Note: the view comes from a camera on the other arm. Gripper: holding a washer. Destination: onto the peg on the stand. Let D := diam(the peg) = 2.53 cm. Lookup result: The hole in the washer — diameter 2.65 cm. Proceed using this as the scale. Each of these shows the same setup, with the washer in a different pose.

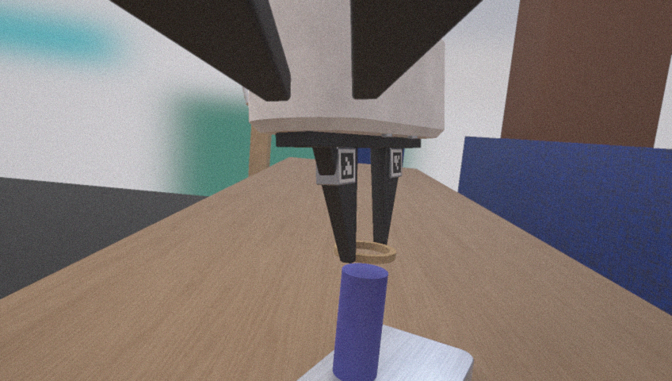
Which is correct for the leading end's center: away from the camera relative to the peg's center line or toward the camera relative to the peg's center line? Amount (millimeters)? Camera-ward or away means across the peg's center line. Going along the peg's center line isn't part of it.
Toward, 2.4 mm
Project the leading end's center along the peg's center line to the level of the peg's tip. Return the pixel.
x=362, y=271

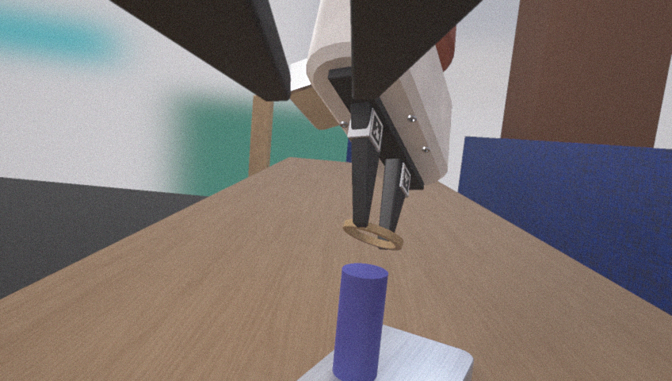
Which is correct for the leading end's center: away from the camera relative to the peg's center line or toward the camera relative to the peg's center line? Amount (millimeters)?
Toward, 1.4 mm
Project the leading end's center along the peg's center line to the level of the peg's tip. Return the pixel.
x=368, y=271

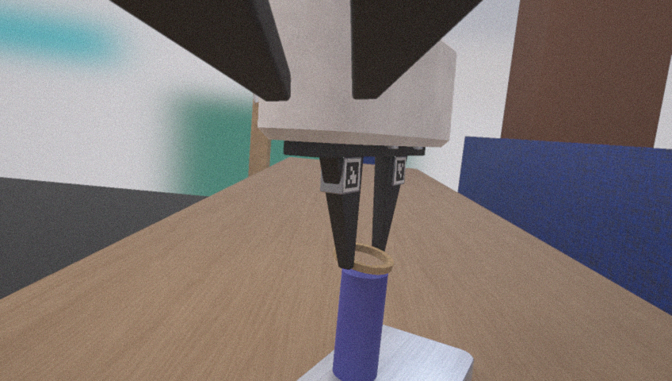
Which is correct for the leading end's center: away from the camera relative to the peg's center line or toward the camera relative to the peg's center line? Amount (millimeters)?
Away, 0.2 mm
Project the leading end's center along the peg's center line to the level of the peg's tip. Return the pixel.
x=361, y=270

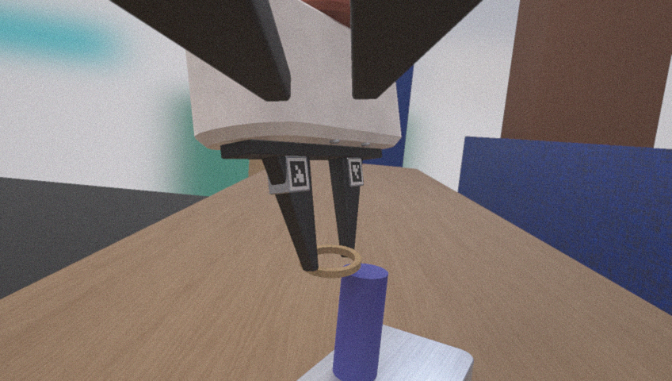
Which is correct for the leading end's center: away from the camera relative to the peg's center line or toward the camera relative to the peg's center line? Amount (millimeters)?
Toward, 2.6 mm
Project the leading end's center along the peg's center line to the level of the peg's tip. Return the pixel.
x=329, y=268

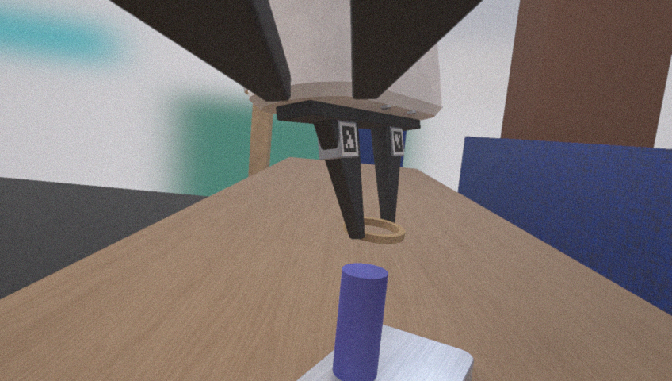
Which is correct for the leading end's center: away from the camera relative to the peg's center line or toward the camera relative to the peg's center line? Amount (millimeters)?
Toward, 1.1 mm
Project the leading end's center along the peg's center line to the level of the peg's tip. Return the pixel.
x=369, y=271

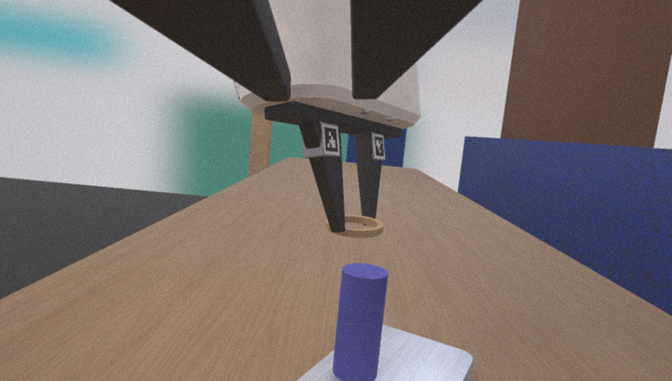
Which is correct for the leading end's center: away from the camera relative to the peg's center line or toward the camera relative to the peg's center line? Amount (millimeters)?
Away, 16.4 mm
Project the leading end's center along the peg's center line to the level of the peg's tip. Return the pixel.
x=351, y=260

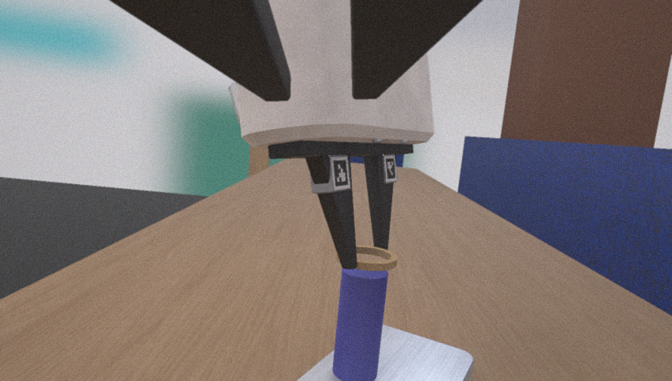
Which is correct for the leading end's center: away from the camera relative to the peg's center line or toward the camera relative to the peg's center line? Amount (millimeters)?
0.0 mm
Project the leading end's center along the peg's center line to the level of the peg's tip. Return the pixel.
x=365, y=270

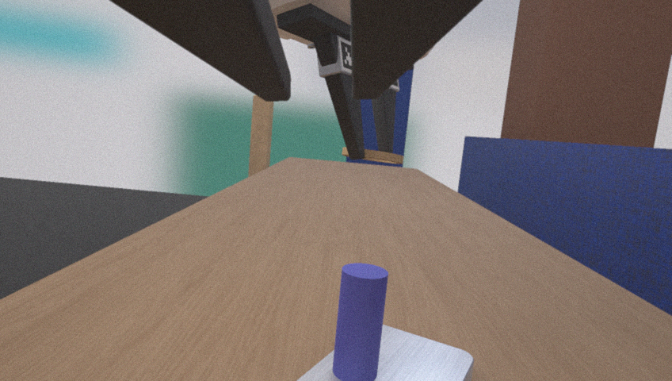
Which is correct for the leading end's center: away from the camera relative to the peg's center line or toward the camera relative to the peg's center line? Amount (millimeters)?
Away, 7.4 mm
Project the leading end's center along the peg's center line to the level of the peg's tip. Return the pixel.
x=361, y=265
